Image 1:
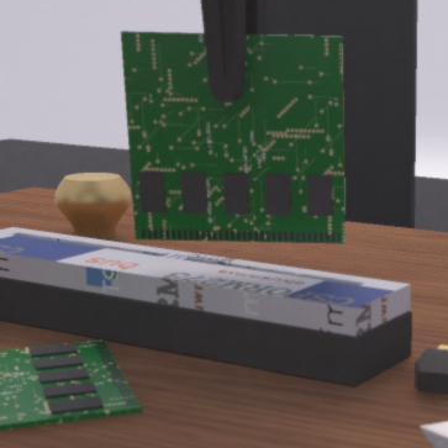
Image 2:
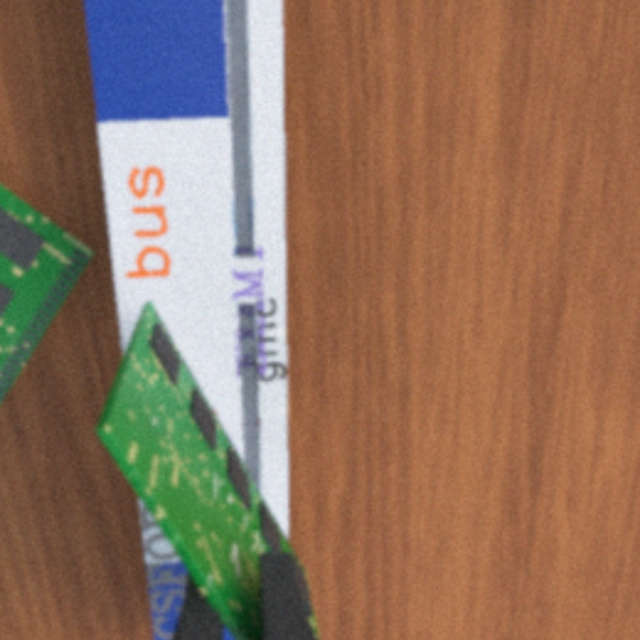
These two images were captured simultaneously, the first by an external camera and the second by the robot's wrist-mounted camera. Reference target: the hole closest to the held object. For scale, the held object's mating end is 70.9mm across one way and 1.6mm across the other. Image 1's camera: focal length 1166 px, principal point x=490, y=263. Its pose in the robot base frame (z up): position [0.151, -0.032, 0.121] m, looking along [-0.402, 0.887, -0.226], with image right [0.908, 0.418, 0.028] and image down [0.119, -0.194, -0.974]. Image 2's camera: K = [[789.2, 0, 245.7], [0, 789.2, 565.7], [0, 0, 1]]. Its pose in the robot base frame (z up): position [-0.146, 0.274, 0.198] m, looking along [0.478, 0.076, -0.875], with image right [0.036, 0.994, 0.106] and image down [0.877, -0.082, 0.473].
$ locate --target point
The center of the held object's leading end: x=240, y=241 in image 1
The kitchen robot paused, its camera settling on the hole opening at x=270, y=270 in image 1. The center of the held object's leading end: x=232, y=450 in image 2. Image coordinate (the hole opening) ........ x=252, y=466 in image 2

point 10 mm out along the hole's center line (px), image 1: x=269, y=242
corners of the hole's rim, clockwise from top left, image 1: x=181, y=259, x=188, y=257, x=365, y=282, x=359, y=285
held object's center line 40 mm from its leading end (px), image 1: x=235, y=125
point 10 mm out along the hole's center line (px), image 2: x=257, y=482
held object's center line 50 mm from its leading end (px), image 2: x=237, y=567
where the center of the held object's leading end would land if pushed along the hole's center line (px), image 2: x=228, y=434
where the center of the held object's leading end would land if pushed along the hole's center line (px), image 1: x=241, y=270
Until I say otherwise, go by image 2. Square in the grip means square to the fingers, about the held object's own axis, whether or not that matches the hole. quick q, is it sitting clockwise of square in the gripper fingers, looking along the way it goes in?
no
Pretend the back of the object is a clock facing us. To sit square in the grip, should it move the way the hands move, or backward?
It should move the way the hands move, 26°.
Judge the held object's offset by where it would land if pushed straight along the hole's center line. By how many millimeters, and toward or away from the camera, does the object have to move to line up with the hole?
9.1 mm away from the camera.
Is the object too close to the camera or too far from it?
Too close
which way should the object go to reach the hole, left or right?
right
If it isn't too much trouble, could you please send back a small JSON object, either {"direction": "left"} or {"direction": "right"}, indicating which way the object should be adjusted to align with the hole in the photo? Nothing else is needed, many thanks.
{"direction": "right"}
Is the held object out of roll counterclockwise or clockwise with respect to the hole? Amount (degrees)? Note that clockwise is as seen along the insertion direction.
counterclockwise, 26°
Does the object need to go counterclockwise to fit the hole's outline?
No
